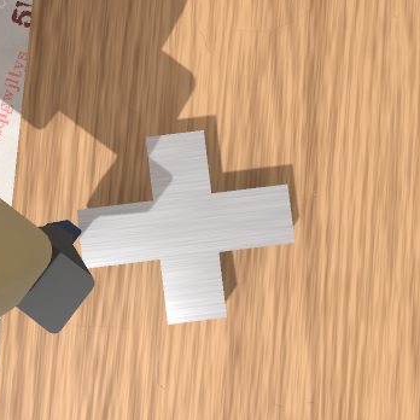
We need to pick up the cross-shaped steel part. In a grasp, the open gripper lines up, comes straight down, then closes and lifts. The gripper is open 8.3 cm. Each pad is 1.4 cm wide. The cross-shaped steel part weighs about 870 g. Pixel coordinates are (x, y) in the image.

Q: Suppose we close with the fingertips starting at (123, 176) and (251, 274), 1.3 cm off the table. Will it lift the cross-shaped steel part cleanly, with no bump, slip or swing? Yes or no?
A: Yes
